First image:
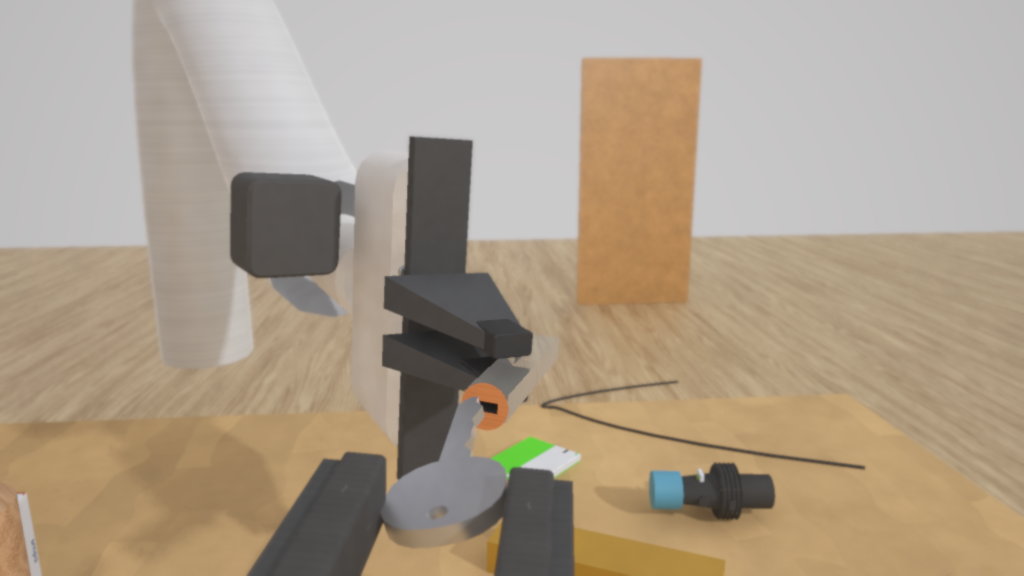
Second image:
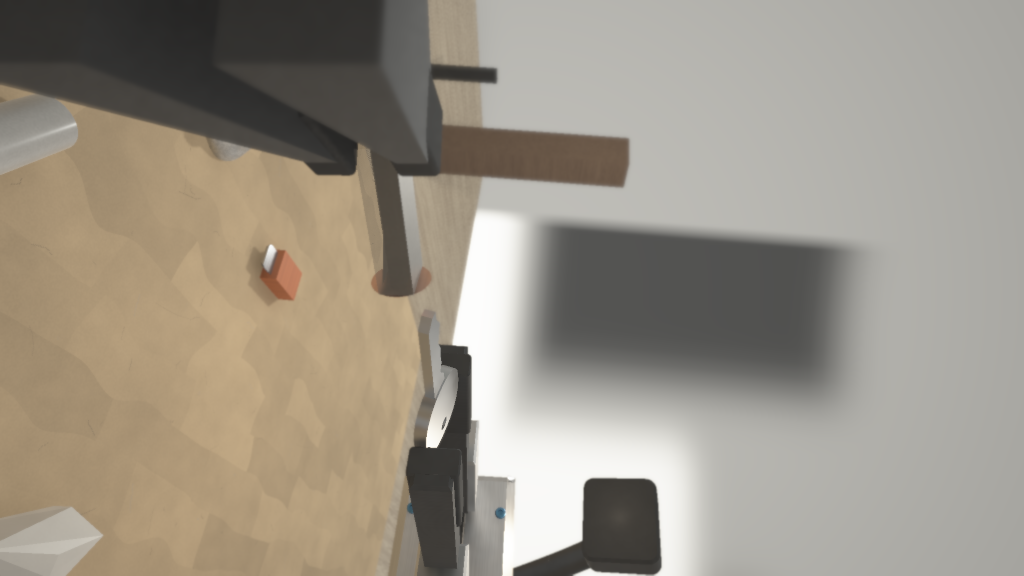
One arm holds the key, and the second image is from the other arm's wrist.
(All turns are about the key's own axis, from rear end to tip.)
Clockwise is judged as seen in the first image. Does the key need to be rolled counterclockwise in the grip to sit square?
No
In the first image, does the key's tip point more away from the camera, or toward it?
Away
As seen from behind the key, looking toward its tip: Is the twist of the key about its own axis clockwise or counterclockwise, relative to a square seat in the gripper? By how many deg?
Counterclockwise, 15 degrees
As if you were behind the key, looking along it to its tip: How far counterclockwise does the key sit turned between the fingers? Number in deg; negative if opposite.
15
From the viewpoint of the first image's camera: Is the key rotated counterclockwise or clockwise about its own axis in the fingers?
Counterclockwise
